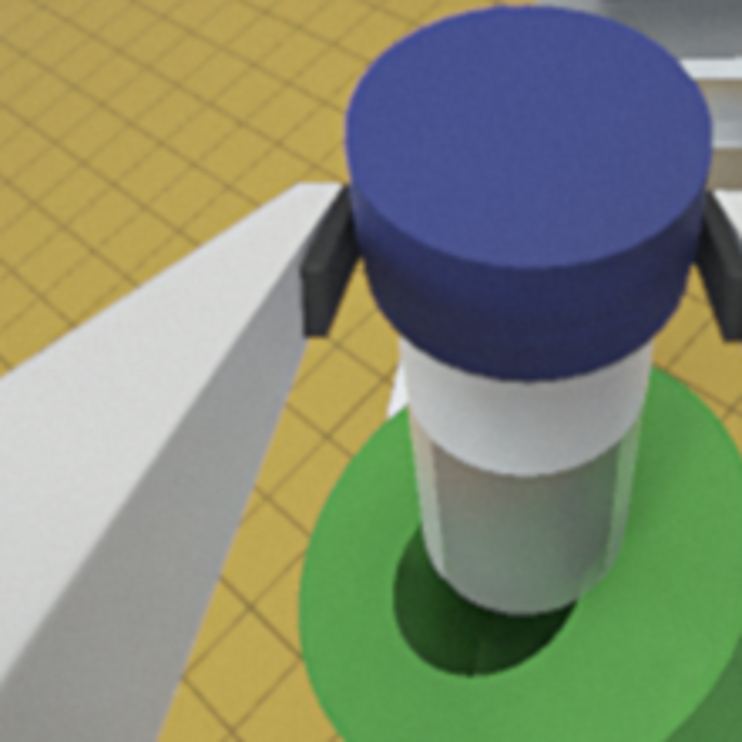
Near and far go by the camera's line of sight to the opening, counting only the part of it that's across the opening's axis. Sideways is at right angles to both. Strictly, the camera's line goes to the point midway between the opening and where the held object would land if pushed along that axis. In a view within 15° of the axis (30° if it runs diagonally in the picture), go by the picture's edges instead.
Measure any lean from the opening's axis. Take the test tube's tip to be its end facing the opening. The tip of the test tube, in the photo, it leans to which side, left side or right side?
left
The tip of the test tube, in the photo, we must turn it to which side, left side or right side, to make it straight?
right
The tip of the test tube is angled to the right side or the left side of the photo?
It is angled to the left side.
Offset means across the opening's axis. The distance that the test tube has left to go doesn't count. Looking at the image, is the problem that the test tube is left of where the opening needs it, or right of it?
It's right of it.
